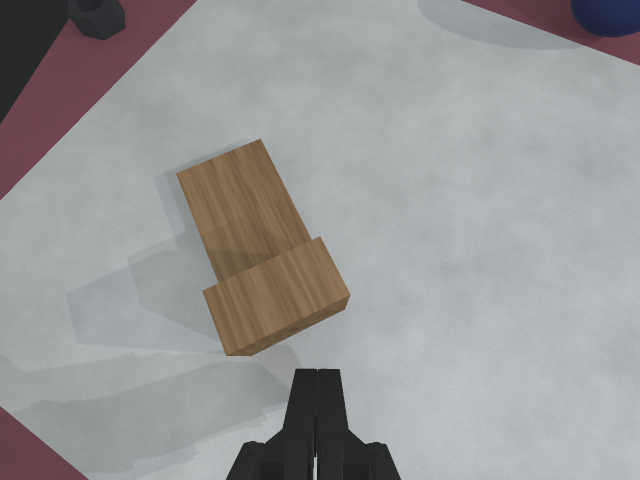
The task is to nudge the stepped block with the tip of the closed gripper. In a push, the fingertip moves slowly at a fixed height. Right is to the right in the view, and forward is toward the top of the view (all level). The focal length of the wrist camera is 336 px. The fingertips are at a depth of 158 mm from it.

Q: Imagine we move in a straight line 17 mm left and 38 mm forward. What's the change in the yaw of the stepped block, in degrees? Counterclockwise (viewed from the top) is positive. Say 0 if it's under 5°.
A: 0

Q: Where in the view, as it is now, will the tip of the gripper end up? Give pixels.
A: [285, 305]

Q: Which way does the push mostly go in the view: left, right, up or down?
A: up

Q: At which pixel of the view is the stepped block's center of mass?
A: [267, 265]

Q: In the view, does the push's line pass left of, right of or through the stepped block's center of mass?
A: Through it

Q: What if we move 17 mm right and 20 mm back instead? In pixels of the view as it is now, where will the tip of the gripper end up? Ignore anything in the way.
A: [354, 434]

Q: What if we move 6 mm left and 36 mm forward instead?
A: [305, 310]
